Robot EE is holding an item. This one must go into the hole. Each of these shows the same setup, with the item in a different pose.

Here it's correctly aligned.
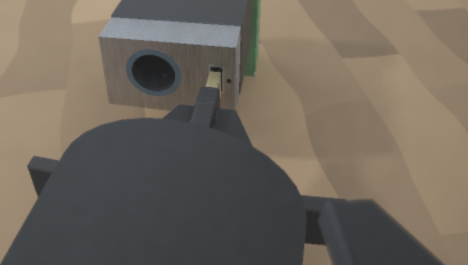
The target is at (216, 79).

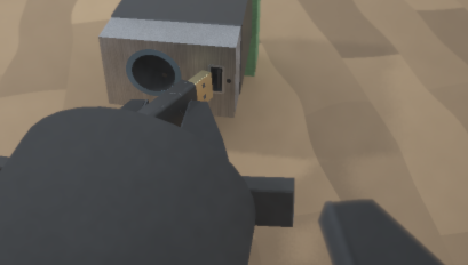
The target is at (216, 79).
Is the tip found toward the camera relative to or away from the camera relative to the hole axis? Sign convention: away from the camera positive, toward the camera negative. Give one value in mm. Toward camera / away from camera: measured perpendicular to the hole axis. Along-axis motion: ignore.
1

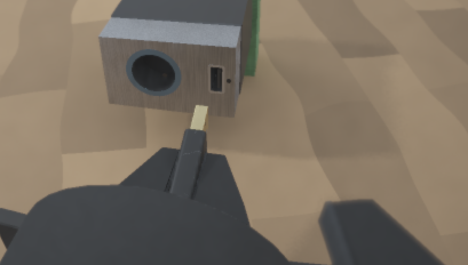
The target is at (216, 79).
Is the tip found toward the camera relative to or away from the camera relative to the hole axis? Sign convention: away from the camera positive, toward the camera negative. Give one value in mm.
-3
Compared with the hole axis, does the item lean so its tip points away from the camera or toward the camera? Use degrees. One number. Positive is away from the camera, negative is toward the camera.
-10

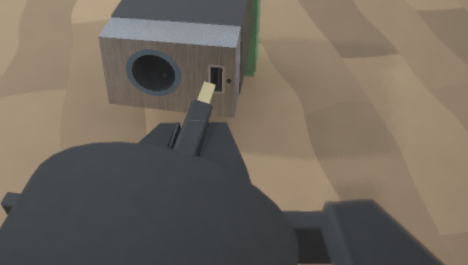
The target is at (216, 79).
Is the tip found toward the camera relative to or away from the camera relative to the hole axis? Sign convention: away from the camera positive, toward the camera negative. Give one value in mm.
-6
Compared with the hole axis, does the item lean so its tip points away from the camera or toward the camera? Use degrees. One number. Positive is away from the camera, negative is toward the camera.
-3

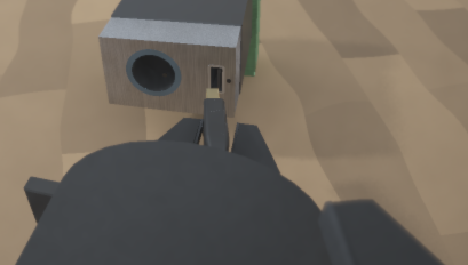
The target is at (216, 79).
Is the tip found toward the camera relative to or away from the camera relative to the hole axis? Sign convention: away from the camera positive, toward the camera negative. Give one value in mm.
-2
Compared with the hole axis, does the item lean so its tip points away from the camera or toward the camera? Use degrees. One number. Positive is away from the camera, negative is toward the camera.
16

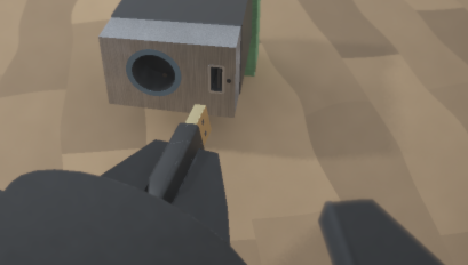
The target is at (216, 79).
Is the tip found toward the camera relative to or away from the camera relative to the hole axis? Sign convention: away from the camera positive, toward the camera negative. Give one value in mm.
-3
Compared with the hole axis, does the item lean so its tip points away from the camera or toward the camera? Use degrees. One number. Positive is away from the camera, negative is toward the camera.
-2

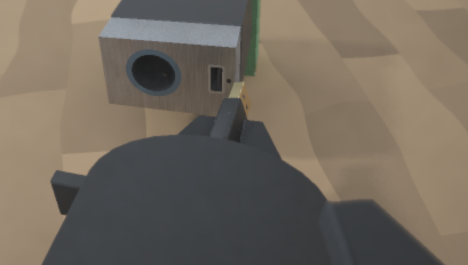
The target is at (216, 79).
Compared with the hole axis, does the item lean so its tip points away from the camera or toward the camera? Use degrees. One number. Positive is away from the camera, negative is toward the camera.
-1

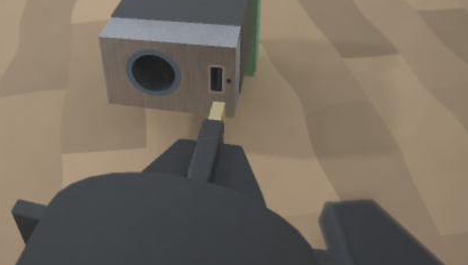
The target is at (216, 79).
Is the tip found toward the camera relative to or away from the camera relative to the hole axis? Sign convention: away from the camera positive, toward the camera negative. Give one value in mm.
-2
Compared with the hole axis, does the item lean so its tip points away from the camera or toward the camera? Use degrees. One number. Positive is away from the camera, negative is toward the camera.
2
